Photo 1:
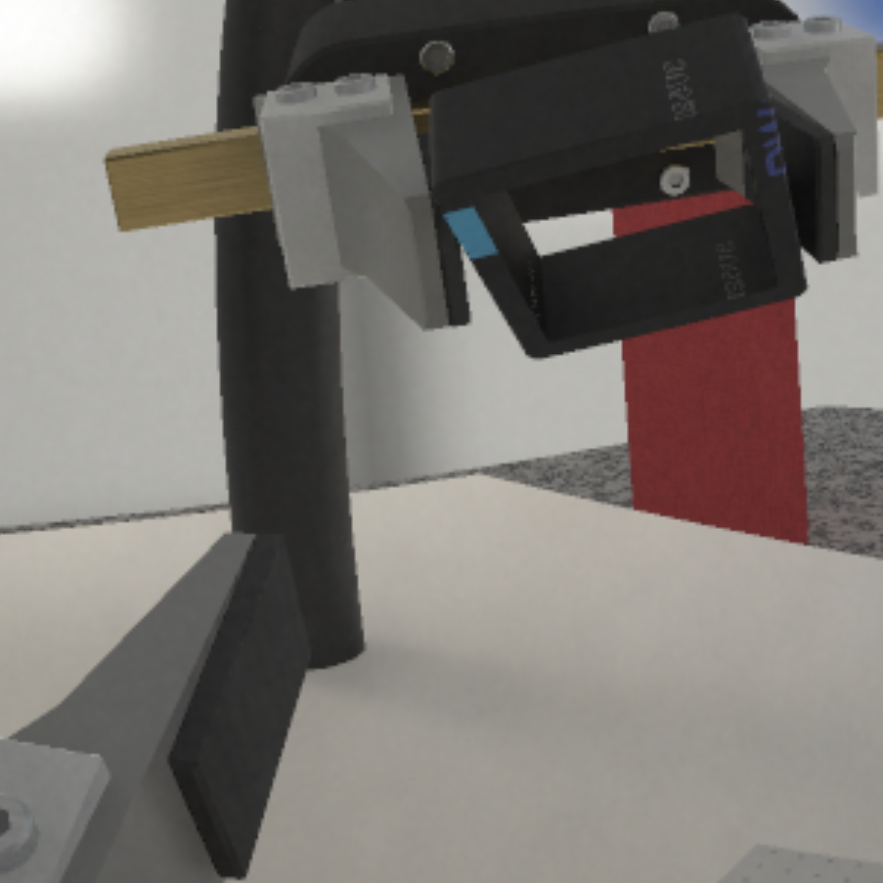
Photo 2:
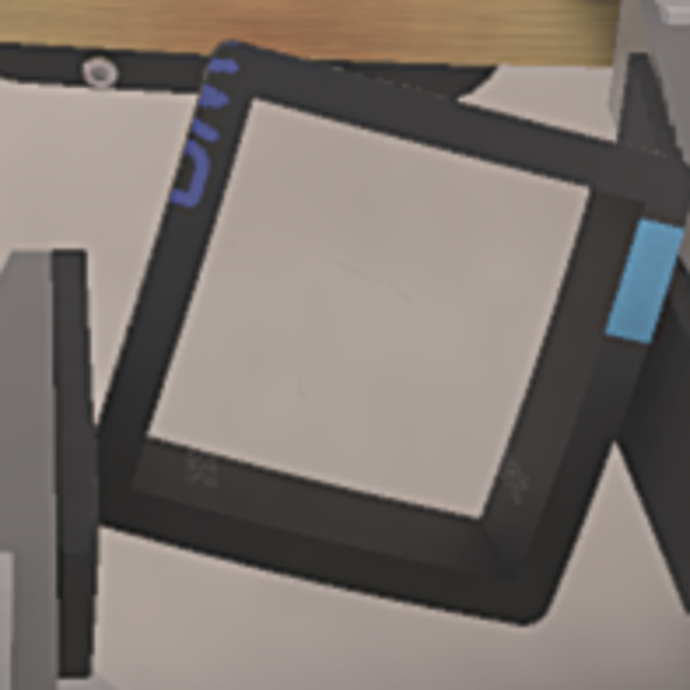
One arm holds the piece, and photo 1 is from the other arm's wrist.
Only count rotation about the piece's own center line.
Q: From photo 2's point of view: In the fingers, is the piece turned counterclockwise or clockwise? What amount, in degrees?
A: Clockwise, 17°
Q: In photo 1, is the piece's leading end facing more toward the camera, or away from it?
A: Toward
